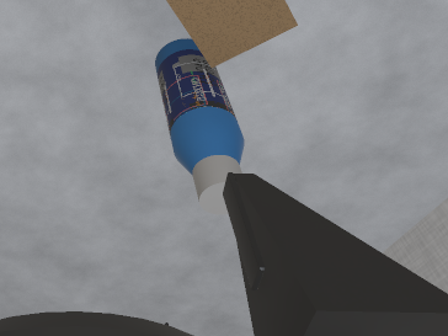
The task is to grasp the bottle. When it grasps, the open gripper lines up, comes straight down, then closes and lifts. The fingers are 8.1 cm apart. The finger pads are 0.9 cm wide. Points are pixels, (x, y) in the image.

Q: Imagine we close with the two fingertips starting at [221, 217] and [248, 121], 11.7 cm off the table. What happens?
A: It's held firmly, and lifts cleanly.
